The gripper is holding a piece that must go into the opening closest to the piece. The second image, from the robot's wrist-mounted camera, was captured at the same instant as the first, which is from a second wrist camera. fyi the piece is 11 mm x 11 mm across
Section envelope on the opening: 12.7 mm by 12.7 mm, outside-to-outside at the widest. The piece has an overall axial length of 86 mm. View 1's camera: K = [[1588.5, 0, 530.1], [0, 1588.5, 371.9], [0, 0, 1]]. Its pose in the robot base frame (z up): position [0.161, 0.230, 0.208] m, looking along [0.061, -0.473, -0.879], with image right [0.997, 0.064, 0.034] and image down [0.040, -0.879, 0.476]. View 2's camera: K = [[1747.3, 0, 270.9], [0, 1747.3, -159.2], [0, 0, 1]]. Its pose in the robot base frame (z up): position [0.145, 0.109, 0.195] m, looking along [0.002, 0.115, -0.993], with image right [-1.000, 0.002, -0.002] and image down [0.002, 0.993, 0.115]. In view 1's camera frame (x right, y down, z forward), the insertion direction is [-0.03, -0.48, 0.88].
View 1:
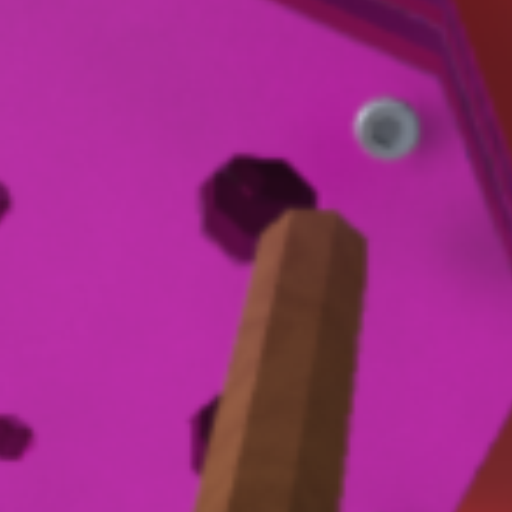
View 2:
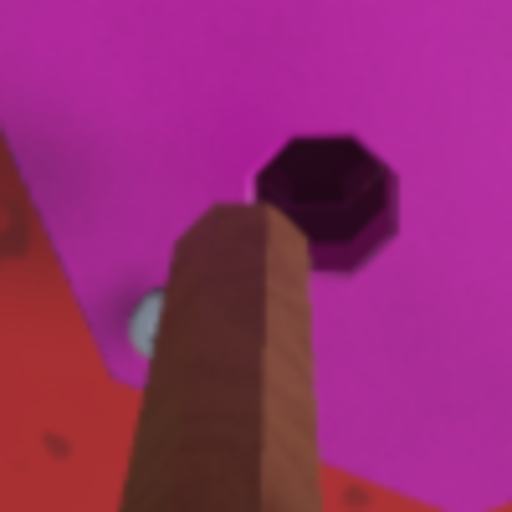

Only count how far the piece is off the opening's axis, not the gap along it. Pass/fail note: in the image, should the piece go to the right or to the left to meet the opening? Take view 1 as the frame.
To the left
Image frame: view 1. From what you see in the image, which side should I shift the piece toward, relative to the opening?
The left
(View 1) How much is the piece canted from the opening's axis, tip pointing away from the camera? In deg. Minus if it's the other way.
-2.8
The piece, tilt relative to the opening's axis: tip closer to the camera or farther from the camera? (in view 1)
Closer
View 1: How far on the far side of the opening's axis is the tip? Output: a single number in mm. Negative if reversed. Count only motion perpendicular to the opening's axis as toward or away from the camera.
-2.5
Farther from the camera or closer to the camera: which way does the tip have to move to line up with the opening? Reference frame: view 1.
Farther
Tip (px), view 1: [315, 257]
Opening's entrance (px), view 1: [260, 212]
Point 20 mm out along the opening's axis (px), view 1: [237, 289]
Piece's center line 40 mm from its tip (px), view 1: [275, 479]
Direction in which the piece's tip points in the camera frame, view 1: [-0.03, -0.52, 0.85]
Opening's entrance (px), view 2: [322, 205]
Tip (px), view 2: [241, 267]
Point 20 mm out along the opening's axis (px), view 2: [329, 286]
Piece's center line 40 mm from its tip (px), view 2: [226, 472]
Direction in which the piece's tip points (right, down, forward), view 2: [0.01, -0.06, 1.00]
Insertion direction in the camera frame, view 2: [0.00, -0.11, 0.99]
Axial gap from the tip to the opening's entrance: 13.4 mm
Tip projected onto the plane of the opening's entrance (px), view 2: [243, 215]
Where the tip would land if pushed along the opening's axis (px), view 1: [325, 207]
